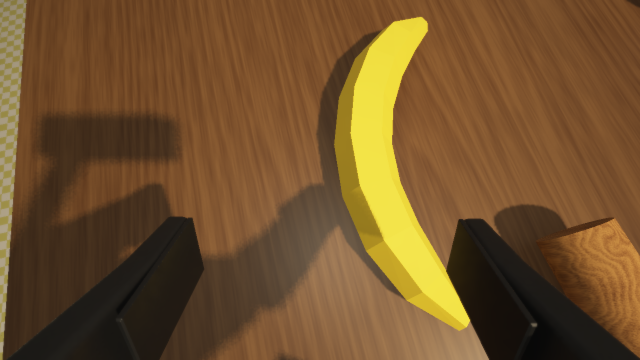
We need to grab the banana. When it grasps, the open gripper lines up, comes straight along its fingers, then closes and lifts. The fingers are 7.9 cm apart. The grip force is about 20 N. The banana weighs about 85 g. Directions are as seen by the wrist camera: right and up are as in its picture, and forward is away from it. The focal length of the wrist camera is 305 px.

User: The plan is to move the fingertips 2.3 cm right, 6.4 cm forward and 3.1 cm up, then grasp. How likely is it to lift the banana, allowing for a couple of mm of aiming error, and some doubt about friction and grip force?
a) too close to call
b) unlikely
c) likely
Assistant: c

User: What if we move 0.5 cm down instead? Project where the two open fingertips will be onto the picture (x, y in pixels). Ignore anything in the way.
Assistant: [199, 260] and [451, 262]

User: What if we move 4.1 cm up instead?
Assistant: [199, 113] and [451, 113]

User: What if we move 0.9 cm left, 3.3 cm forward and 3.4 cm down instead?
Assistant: [209, 307] and [396, 309]

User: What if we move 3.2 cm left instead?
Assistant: [98, 244] and [349, 246]

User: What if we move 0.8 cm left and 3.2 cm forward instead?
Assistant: [210, 228] and [399, 229]

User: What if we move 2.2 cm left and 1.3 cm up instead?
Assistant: [128, 202] and [379, 203]

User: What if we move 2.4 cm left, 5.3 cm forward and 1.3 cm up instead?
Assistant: [193, 194] and [355, 195]
